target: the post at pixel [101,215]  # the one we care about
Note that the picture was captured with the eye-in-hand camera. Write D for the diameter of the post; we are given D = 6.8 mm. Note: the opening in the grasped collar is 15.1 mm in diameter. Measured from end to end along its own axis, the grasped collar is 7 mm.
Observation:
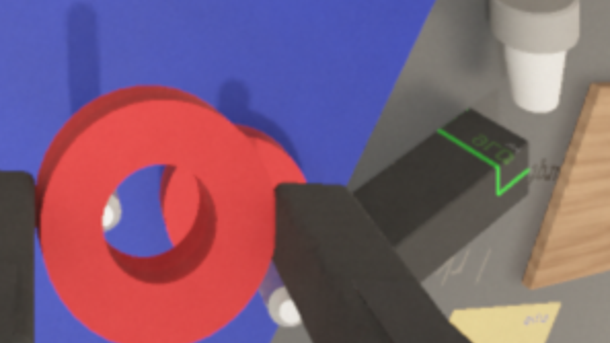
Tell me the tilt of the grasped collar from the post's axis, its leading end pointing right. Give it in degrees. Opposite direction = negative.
-8

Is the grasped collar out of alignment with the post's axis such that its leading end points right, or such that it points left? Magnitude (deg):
left, 8 degrees

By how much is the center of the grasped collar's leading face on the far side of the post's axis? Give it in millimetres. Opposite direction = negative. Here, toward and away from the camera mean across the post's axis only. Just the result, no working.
-13.7
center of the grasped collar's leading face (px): [145, 200]
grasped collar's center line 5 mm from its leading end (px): [155, 216]
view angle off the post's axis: 25 degrees
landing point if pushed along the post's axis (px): [124, 126]
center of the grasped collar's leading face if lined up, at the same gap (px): [117, 309]
